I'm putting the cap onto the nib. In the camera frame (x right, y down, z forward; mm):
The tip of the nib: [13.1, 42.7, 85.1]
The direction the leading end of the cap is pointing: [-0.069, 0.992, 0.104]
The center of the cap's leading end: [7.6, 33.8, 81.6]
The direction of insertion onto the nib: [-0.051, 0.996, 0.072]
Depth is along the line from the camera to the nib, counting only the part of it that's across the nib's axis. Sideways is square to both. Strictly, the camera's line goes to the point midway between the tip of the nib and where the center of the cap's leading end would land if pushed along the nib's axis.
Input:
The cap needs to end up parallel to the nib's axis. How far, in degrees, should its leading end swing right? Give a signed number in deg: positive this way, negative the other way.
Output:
1
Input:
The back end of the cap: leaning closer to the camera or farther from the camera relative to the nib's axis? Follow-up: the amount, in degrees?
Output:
2° closer
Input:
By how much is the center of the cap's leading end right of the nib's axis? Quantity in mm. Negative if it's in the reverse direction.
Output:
-5.4
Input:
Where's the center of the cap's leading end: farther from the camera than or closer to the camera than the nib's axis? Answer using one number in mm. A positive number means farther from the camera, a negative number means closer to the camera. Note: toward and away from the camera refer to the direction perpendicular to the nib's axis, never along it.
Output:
-3.7
